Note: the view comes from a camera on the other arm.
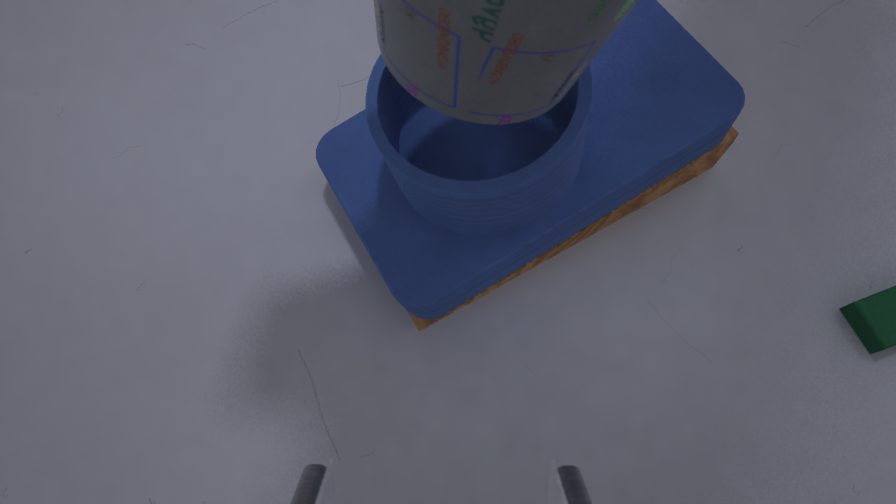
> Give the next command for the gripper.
Tilt the grasped piece's rear end 19 deg to the left and 4 deg nearer to the camera, pivoting on its leading end. Shift the grasped piece 3.2 mm to the left. Then slide it straight in.
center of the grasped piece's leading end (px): [479, 40]
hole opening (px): [475, 88]
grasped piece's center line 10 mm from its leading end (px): [488, 9]
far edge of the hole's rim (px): [462, 9]
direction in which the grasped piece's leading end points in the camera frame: [-0.17, 0.40, 0.90]
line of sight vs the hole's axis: 36 deg
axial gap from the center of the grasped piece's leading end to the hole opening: 18.7 mm
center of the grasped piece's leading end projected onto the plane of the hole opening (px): [485, 84]
